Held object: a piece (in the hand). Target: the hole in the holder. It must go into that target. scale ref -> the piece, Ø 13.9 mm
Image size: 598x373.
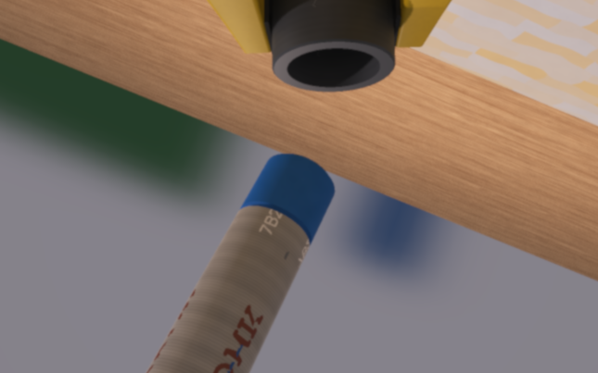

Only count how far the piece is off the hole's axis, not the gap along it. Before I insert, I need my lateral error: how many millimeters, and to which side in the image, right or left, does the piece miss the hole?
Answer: 6.5 mm, left
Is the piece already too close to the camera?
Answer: Yes
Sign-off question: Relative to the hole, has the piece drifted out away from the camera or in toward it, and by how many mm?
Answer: In toward the camera, 6.2 mm
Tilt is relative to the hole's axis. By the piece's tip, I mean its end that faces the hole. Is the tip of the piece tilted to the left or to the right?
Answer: The tip is tilted to the right.
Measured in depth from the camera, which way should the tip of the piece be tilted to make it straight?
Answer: Toward the camera
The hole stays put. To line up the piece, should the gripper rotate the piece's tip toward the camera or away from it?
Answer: Rotate the tip 24° toward the camera.
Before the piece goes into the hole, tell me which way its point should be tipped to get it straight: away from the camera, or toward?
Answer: Toward
